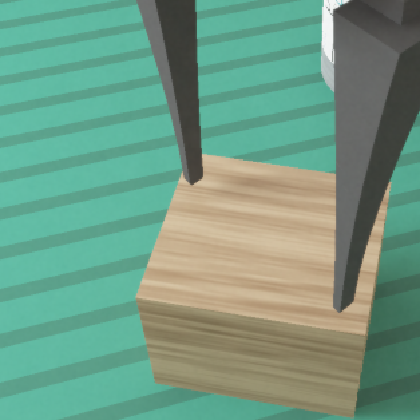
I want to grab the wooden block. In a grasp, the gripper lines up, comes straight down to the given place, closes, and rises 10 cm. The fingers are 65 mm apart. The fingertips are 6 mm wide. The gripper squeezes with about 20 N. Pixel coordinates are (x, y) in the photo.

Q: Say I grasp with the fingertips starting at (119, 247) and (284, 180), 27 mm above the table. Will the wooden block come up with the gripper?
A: No
